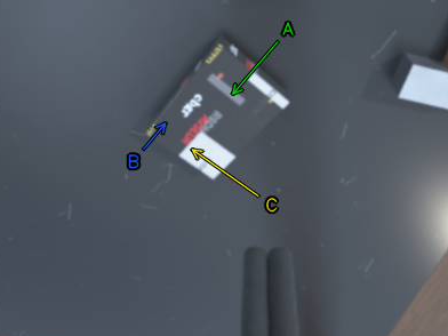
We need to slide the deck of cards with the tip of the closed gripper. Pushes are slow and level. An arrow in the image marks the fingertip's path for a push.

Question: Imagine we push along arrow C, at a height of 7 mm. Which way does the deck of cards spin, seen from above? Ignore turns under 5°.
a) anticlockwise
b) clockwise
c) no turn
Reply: b
